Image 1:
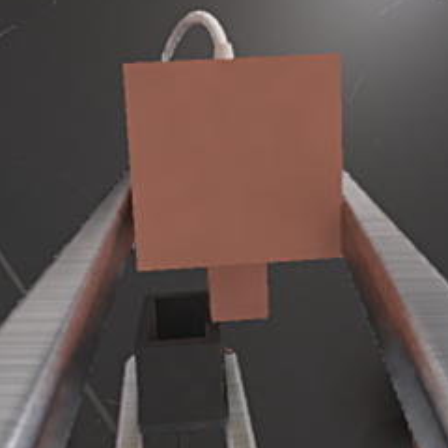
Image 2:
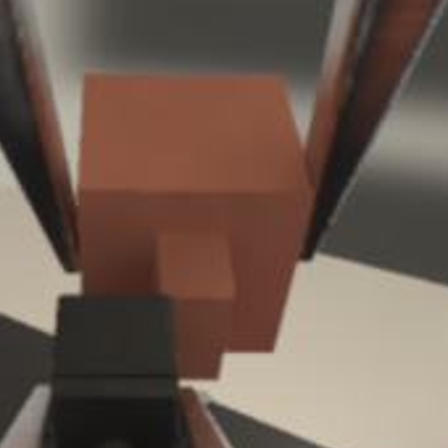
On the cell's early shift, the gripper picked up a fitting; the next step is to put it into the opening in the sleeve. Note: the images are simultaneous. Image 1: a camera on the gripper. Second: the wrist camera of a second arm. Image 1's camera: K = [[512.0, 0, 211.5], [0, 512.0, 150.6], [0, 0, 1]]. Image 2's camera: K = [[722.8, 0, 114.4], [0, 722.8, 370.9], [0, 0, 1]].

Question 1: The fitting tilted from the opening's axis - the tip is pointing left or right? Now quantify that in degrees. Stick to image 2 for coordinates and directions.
0 deg
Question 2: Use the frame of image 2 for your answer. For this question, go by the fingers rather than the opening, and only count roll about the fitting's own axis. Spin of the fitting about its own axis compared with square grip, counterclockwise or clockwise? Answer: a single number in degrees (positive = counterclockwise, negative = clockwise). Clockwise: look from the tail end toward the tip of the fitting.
5
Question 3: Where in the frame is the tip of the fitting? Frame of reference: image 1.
(235, 299)
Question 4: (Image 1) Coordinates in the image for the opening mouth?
(178, 315)
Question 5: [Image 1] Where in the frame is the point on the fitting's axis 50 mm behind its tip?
(228, 149)
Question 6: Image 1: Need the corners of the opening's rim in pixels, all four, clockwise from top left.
(154, 297), (204, 294), (207, 337), (147, 341)
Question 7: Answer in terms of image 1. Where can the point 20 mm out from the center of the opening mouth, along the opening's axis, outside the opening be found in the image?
(175, 257)
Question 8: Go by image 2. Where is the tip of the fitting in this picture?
(192, 342)
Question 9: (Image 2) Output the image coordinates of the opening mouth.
(114, 354)
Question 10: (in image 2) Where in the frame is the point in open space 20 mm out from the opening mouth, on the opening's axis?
(114, 296)
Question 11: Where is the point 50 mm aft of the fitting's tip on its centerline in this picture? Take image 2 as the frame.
(180, 214)
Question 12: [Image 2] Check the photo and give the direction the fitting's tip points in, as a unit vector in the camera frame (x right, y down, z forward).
[0.00, 0.76, -0.65]
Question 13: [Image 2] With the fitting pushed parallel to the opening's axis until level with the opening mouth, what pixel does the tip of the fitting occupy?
(193, 355)
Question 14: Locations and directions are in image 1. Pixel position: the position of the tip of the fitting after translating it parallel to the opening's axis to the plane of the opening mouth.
(235, 311)
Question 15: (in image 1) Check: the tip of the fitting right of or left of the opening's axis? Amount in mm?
Right, 18.9 mm
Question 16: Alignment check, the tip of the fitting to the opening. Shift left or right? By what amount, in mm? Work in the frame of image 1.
Left, 18.9 mm
